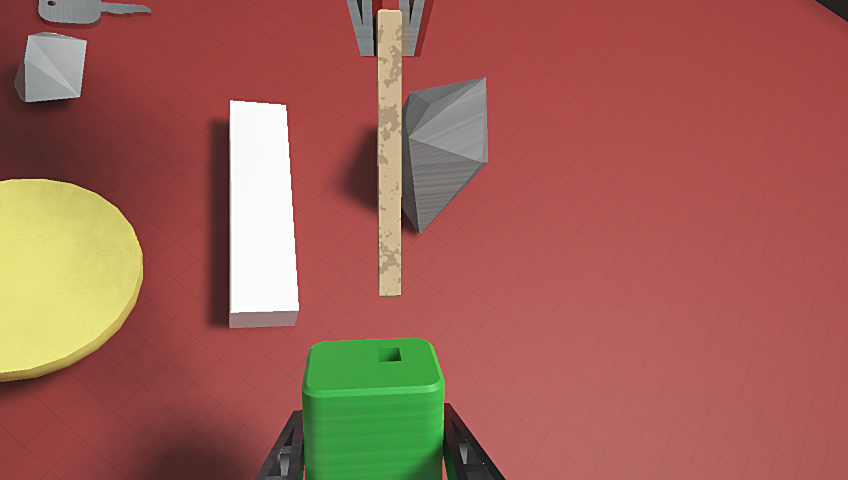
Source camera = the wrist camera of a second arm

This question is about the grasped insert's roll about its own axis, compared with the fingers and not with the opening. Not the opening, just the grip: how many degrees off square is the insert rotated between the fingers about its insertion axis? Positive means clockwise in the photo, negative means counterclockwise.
-22°
